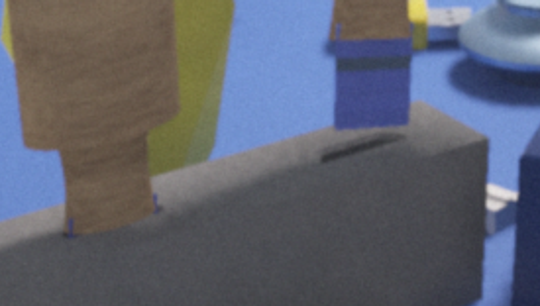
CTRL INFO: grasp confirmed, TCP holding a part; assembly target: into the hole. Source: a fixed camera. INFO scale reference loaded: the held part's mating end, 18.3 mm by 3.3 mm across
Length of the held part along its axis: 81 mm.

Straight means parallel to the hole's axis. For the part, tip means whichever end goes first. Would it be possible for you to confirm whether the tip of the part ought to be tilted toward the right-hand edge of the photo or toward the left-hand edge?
It ought to be tilted toward the right-hand edge.
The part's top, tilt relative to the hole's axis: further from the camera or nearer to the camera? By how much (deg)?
Further, 18°
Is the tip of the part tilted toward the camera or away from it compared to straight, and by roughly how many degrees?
Toward the camera, 18°
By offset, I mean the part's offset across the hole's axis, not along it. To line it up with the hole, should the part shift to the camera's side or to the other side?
the other side
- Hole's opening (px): [356, 145]
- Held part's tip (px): [367, 127]
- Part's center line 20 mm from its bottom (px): [370, 20]
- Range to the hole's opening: 36.1 cm
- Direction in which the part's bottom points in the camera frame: [0.00, 0.96, 0.28]
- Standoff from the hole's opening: 5.5 mm
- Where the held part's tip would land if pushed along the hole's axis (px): [367, 153]
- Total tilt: 18°
